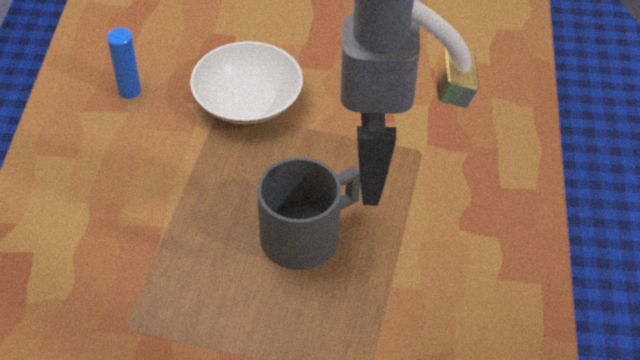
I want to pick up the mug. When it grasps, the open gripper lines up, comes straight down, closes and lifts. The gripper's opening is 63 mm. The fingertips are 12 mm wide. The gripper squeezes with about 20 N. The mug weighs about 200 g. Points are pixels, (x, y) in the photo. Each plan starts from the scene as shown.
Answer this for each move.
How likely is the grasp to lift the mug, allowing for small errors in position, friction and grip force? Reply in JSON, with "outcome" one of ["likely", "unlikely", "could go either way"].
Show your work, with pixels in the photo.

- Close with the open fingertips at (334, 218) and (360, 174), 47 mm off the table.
Way in: a finger hits the mug at (338, 200).
Answer: {"outcome": "unlikely"}

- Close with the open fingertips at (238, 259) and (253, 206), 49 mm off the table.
Way in: a finger hits the mug at (257, 188).
Answer: {"outcome": "unlikely"}

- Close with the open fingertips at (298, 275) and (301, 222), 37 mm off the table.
Way in: clear.
The fingers overlap it by 40 mm from their tips.
Width at the pads: 4 mm
Once gripped, the pads press on it head-on.
Weight: about 200 g
Center of mass: (304, 215), 42 mm horizontally from the middle of where it's gripped
The pads can hold that.
Answer: {"outcome": "likely"}
